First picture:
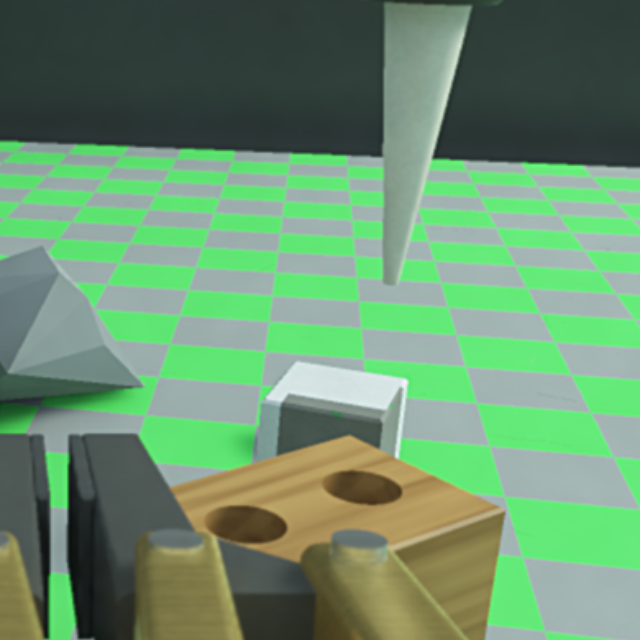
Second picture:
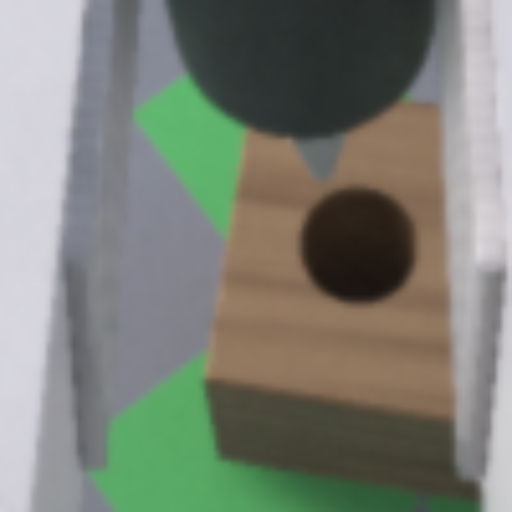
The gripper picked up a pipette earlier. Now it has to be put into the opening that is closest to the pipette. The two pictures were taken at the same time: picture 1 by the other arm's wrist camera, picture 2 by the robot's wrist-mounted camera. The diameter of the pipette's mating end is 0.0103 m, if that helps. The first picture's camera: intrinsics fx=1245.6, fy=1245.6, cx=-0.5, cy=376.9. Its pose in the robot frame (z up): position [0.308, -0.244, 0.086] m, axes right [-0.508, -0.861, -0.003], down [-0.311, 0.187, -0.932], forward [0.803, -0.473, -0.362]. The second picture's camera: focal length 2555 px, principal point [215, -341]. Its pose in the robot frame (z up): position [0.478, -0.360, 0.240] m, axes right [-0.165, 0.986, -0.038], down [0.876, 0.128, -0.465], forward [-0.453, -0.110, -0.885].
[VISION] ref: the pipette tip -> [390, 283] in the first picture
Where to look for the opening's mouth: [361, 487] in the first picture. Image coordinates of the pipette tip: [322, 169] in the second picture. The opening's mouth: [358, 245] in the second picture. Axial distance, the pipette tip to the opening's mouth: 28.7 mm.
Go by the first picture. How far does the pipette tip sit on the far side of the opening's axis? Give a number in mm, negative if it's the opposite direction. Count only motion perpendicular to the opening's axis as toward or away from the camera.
3.5

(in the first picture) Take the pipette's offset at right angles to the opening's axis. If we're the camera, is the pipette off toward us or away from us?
away from us

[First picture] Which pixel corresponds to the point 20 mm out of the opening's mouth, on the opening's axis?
[377, 352]

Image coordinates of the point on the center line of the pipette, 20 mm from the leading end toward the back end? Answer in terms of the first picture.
[410, 132]

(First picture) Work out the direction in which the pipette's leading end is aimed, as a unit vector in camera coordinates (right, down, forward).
[-0.02, 0.94, 0.34]

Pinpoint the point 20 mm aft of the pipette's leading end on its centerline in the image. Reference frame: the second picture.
[313, 91]

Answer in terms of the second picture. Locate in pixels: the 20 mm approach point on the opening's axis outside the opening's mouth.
[361, 183]

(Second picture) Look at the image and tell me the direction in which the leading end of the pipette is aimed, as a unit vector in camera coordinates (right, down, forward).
[0.07, 0.47, 0.88]

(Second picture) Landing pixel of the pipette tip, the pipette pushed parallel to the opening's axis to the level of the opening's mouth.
[322, 259]

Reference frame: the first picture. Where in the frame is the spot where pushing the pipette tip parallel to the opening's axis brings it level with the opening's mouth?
[367, 477]

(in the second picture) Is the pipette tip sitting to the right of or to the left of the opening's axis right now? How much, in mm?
3.3 mm left

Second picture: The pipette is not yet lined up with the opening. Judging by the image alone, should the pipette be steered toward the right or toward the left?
Toward the right
